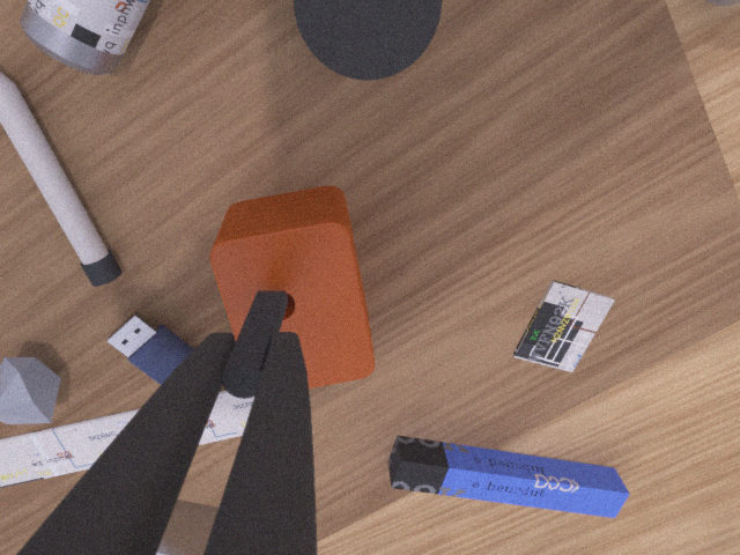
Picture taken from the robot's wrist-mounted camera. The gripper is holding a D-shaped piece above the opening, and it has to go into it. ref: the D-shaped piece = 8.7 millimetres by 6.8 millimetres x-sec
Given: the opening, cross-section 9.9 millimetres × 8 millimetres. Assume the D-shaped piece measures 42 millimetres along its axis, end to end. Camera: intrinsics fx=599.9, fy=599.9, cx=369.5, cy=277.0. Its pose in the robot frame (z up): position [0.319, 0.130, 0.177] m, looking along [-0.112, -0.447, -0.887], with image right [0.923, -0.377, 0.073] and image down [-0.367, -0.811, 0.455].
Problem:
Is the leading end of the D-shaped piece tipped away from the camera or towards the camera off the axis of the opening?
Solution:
Away

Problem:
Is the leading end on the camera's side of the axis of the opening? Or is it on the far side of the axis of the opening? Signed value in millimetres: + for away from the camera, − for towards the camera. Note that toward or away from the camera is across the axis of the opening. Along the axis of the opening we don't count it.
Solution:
-5

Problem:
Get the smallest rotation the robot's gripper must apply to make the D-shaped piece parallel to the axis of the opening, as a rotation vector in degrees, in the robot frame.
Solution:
[7, 1, 0]

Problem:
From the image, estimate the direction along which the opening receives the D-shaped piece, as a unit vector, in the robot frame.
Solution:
[0.00, 0.00, -1.00]

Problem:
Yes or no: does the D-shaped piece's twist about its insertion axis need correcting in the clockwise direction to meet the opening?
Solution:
No

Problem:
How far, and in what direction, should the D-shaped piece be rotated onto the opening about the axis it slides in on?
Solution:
9 degrees counterclockwise

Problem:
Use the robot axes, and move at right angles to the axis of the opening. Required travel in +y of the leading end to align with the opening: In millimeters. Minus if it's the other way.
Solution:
-5

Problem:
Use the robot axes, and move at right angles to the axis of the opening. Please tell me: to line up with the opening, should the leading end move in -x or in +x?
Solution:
-x

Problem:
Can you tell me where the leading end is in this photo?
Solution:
(271, 299)

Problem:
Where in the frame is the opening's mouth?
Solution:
(277, 305)

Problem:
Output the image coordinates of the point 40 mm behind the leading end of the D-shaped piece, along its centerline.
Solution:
(244, 376)

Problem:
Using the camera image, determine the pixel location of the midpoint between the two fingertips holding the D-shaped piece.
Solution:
(254, 343)

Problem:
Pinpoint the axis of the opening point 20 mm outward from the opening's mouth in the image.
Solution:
(272, 345)

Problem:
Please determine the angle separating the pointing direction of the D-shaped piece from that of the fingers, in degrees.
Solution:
0 degrees

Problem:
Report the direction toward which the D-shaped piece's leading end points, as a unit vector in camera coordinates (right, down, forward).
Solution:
[-0.01, -0.36, 0.93]

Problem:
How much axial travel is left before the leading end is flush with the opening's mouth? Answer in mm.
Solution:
5 mm

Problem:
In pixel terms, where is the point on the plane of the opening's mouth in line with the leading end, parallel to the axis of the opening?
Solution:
(273, 289)
